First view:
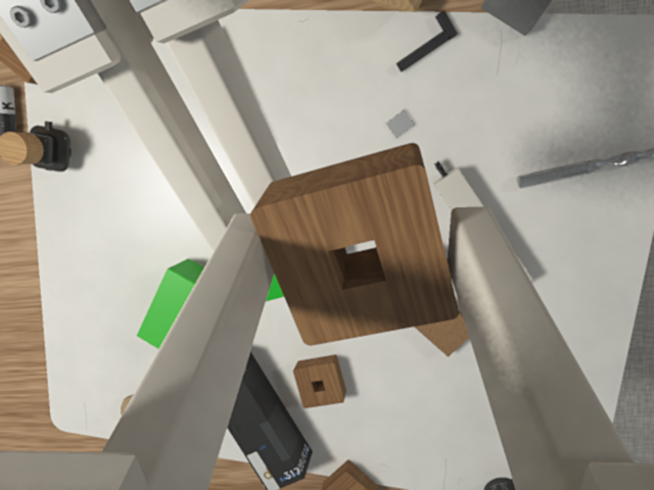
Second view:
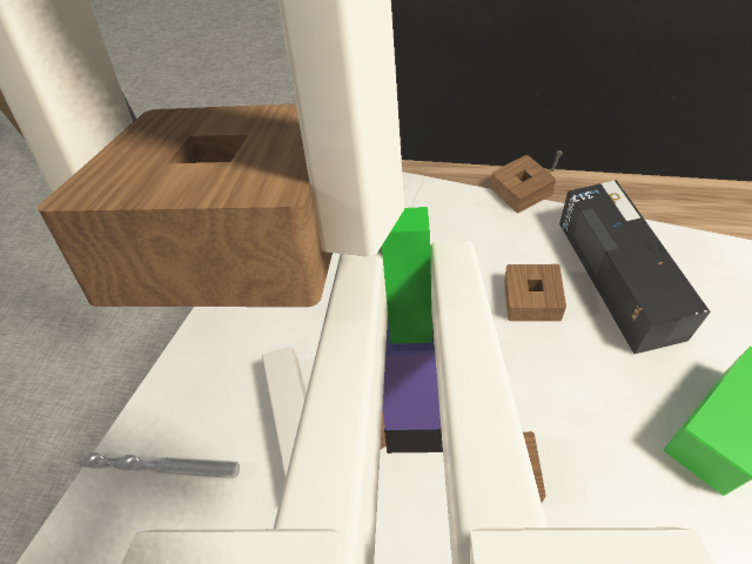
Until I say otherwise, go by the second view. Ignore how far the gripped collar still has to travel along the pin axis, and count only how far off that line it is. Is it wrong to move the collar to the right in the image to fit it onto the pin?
No
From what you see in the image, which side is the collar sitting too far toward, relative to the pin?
The left
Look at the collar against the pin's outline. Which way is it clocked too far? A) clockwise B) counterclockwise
A
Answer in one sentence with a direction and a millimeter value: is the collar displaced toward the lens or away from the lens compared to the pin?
It is displaced 4.0 mm toward the lens.
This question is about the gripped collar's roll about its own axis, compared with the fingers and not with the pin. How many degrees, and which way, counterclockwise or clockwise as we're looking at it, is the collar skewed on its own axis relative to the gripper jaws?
14 degrees counterclockwise
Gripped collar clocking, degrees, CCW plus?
+14°
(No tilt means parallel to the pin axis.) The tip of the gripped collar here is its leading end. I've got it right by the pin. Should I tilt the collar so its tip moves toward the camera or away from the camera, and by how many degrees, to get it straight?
Tip toward the camera, 2°
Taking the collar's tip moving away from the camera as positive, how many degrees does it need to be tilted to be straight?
-2°
